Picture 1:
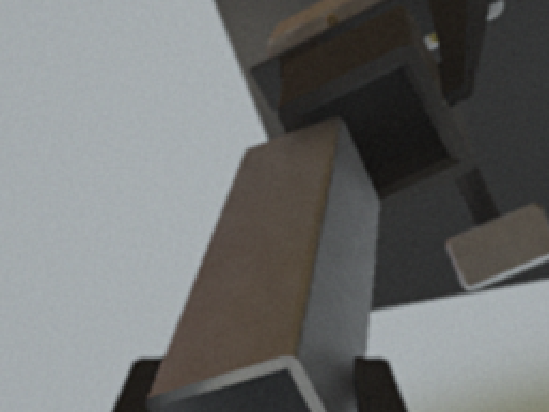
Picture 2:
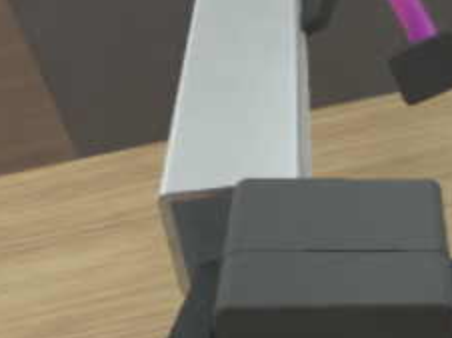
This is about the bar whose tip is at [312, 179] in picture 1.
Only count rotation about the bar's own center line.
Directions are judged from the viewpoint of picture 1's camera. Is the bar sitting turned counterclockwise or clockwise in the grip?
Counterclockwise
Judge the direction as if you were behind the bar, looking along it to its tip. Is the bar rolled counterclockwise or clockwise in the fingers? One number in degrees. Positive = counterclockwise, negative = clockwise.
+26
